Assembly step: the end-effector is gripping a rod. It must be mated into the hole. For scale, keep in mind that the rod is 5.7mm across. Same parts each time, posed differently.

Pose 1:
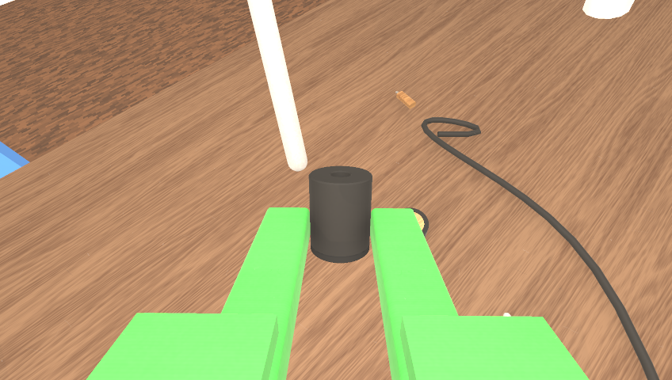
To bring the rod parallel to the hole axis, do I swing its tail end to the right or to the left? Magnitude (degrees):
Right, 11 deg
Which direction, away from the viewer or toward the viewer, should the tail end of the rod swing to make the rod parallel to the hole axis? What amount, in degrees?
0 deg
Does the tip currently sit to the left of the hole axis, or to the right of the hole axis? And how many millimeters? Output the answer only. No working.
Left, 11.9 mm
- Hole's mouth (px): [340, 173]
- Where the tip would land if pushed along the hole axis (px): [299, 173]
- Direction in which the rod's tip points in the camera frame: [0.18, 0.92, 0.34]
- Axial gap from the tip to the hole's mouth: 1.0 mm

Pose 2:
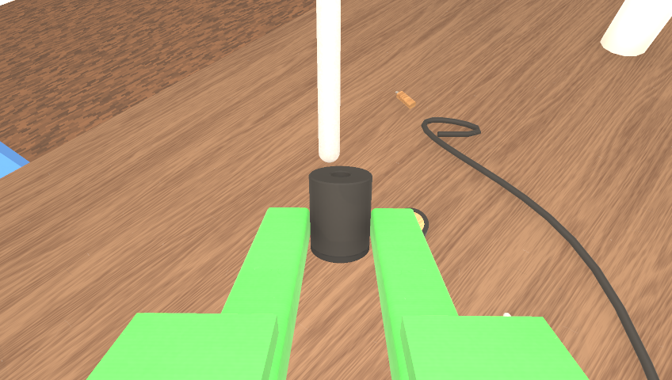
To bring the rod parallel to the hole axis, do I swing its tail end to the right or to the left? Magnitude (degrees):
0 deg
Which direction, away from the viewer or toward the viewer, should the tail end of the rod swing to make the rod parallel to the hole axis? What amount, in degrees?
0 deg
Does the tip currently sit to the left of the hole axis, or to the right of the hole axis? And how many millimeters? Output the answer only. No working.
Left, 3.2 mm
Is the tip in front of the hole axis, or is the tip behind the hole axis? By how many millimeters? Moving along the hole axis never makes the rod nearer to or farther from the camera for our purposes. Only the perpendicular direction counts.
In front, 4.9 mm
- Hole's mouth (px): [340, 173]
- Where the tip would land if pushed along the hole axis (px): [329, 178]
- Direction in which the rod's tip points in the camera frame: [-0.01, 0.94, 0.33]
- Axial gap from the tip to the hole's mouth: 4.8 mm

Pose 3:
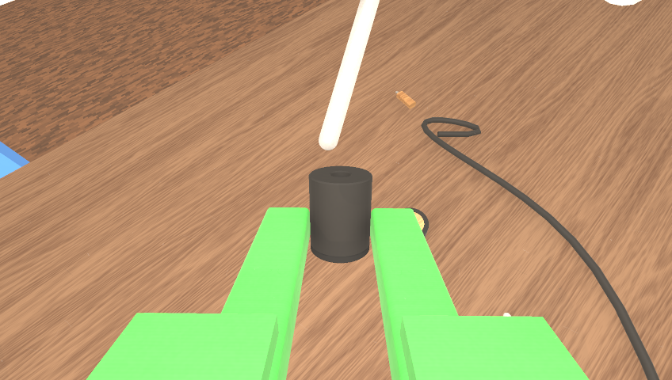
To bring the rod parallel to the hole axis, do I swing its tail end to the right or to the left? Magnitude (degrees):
Left, 16 deg
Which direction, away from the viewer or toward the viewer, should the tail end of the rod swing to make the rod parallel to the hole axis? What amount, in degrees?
Toward, 25 deg
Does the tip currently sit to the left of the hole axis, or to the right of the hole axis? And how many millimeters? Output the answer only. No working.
Left, 4.4 mm
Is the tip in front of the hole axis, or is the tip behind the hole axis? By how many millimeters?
Behind, 3.3 mm
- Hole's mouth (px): [340, 173]
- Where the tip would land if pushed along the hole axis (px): [325, 170]
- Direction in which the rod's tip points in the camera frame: [-0.28, 0.96, -0.09]
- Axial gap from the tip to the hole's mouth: 6.5 mm

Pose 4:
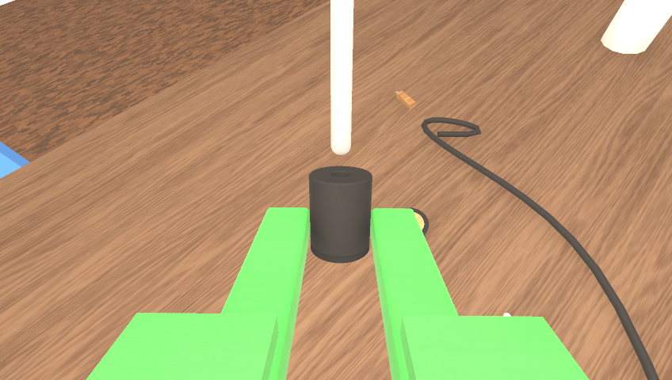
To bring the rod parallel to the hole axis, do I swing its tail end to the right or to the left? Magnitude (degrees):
0 deg
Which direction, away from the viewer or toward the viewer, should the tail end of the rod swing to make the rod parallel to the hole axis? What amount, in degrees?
0 deg
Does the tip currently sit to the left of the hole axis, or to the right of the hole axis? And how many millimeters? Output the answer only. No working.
0.0 mm
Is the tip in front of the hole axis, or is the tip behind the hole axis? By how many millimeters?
0.0 mm
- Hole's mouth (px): [340, 173]
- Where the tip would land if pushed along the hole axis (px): [340, 173]
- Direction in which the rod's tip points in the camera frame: [-0.01, 0.94, 0.33]
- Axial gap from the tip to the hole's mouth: 5.7 mm

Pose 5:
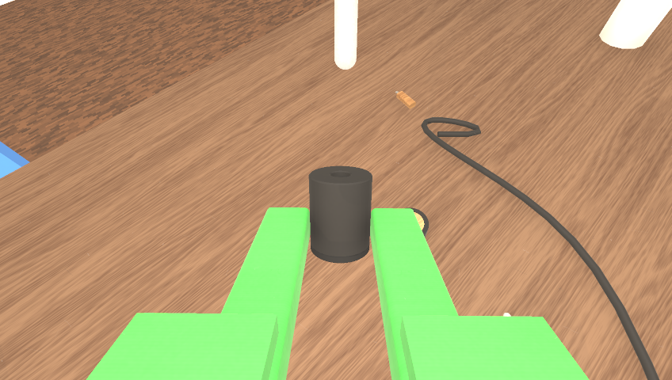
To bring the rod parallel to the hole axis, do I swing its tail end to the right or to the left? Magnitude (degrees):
0 deg
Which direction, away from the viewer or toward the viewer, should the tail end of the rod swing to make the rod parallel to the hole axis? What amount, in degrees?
0 deg
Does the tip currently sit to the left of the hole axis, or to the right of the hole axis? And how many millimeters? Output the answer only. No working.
Right, 1.0 mm
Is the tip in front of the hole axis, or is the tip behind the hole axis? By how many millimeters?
In front, 0.7 mm
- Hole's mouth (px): [340, 173]
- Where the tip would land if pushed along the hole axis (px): [343, 174]
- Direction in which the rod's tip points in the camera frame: [-0.01, 0.94, 0.34]
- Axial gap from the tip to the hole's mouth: 28.5 mm

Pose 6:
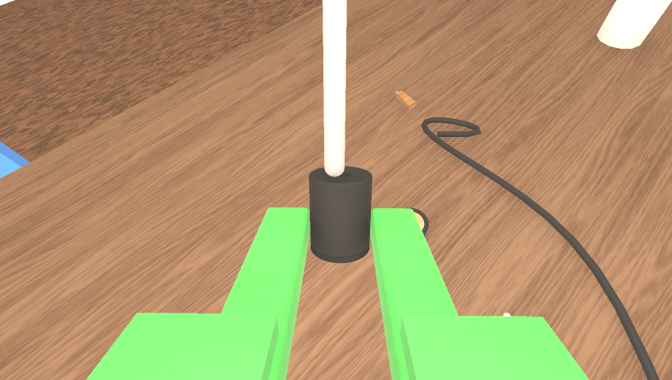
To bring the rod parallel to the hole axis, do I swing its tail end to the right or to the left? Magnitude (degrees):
0 deg
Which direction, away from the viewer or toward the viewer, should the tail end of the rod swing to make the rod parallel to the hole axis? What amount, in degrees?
0 deg
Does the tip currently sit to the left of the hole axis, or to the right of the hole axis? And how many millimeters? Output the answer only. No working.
Left, 1.8 mm
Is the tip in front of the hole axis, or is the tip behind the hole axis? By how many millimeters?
In front, 2.9 mm
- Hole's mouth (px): [340, 173]
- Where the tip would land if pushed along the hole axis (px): [334, 176]
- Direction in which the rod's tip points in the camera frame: [-0.01, 0.94, 0.33]
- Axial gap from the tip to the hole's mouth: 0.2 mm

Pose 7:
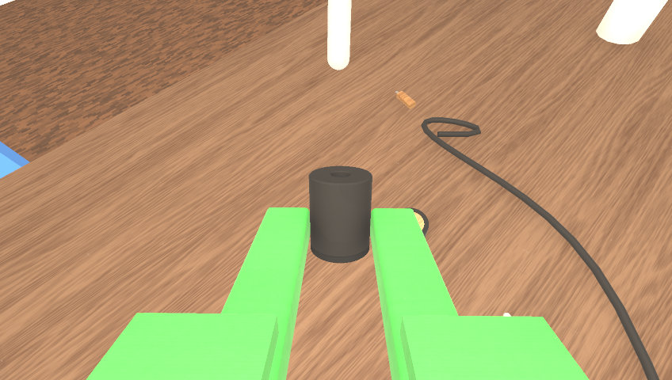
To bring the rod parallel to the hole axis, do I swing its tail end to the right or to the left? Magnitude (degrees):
Left, 1 deg
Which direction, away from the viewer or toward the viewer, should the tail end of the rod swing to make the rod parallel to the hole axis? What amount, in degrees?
Toward, 2 deg
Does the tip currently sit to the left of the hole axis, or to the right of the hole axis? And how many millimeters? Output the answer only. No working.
Left, 0.9 mm
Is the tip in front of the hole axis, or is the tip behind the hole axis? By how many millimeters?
In front, 1.3 mm
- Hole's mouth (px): [340, 173]
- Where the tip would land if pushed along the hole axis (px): [337, 175]
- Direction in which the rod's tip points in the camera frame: [-0.03, 0.95, 0.30]
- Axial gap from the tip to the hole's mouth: 28.4 mm

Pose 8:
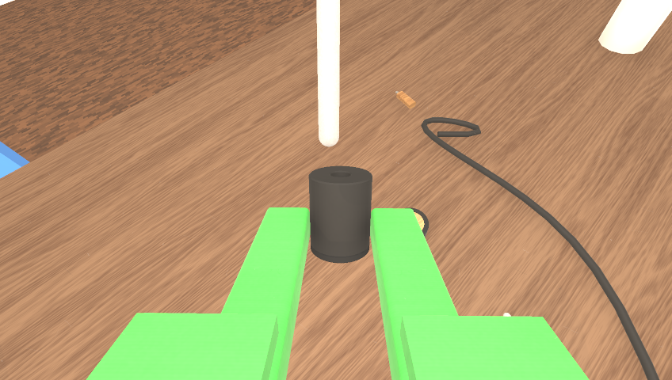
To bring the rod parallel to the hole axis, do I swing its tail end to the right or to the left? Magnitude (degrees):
0 deg
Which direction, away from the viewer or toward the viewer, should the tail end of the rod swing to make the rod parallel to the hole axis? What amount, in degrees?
0 deg
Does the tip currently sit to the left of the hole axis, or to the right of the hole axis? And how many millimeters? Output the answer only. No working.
Left, 3.4 mm
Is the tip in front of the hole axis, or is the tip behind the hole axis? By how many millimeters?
In front, 0.9 mm
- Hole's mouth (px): [340, 173]
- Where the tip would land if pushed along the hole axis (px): [329, 174]
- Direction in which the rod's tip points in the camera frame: [-0.01, 0.94, 0.33]
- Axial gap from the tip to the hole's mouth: 8.3 mm
